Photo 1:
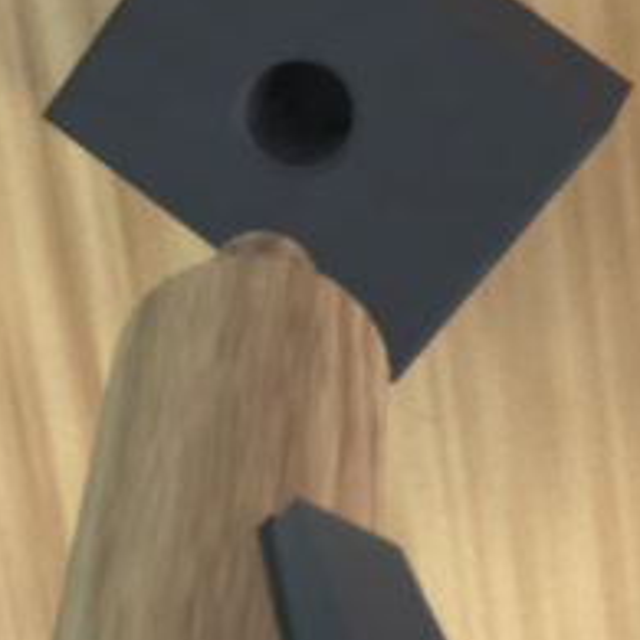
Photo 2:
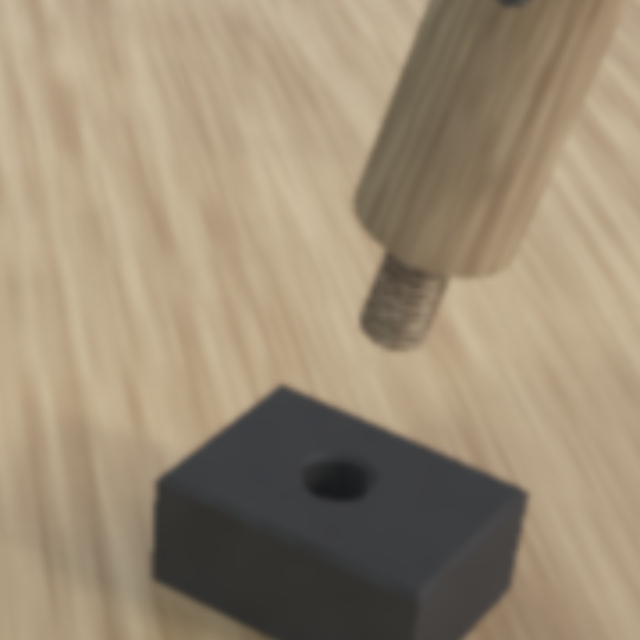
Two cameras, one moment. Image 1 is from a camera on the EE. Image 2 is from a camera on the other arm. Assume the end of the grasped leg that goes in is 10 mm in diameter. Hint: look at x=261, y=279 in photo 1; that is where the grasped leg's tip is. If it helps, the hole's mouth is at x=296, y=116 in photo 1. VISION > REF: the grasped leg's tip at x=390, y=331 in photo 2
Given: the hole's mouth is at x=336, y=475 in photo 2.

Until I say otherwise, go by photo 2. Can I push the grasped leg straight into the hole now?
No. Tilt the grasped leg's tail end 12 degrees left and 7 degrees away from the camera, pivoting on its tip. Shift the grasped leg 5.3 mm left and 6.8 mm away from the camera. Then guide it straight in.
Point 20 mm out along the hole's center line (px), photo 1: x=246, y=166
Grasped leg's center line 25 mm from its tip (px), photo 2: x=448, y=191
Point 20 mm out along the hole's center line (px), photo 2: x=349, y=366
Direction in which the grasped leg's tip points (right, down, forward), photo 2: [-0.25, 0.60, 0.76]
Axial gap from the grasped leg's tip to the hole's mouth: 31.0 mm
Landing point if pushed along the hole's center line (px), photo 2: x=368, y=506
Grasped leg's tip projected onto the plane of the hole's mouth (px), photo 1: x=337, y=189
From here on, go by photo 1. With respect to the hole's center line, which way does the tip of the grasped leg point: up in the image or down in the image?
Up
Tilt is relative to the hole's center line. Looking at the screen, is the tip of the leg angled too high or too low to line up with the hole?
Too high
